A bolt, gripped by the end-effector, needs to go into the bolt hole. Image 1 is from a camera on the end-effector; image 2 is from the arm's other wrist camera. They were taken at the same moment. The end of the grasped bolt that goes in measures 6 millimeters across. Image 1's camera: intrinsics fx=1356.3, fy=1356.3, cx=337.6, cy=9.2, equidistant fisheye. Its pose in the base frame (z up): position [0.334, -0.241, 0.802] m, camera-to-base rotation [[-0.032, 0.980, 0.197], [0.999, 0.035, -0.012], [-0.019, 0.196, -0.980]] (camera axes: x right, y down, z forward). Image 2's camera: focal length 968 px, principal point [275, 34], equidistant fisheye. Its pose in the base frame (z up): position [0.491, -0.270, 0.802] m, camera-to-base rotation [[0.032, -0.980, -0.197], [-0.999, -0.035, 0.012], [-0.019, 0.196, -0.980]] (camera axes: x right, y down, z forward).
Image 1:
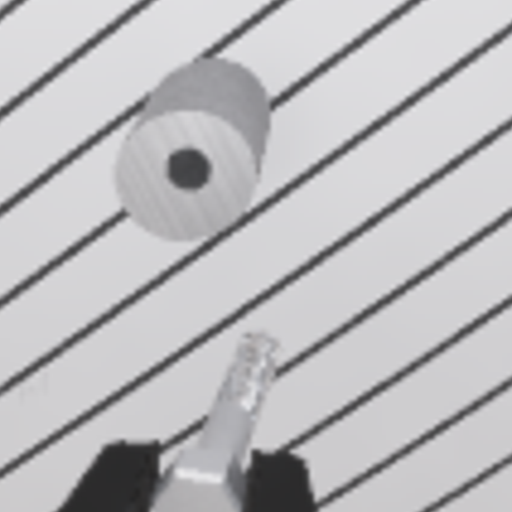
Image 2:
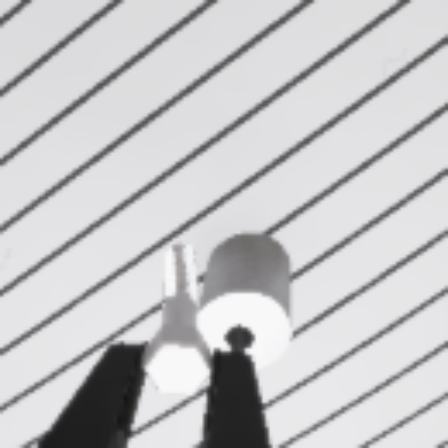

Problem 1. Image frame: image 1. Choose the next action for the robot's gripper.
Tilt the bolt's back end 5° to the right, pivoting on its tip. Move the bolt 15.7 mm to the left and 19.1 mm toward the viewer. Then slide it straight in.

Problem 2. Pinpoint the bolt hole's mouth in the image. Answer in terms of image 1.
[188, 169]

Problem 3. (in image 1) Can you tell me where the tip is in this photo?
[260, 348]

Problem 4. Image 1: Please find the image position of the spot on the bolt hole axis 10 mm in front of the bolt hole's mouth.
[178, 193]

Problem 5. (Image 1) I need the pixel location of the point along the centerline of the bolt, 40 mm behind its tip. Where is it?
[199, 502]

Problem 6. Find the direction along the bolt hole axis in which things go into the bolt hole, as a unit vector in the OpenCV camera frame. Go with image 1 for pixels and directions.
[0.02, -0.20, 0.98]

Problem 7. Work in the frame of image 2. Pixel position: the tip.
[181, 256]

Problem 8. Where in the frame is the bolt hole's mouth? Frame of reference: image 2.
[239, 337]

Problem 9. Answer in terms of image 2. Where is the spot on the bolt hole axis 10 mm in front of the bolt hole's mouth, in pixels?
[236, 362]

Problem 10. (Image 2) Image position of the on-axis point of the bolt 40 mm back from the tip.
[178, 364]

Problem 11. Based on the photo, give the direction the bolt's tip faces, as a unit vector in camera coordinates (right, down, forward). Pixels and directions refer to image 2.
[-0.08, -0.20, 0.98]

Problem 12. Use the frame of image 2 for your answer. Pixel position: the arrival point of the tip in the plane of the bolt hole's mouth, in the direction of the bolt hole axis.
[186, 237]

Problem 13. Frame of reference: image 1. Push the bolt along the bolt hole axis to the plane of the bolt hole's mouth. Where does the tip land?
[265, 321]
